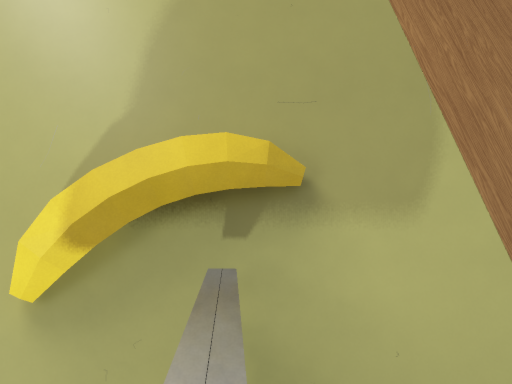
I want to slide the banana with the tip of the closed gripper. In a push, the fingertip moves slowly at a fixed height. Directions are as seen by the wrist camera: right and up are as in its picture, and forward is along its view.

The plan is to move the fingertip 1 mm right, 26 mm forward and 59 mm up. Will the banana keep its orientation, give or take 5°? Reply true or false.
false

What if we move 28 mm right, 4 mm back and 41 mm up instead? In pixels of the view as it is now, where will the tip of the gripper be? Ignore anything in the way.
[293, 170]

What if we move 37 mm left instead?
[130, 274]

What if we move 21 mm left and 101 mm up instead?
[169, 20]

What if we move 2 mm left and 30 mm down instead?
[218, 350]
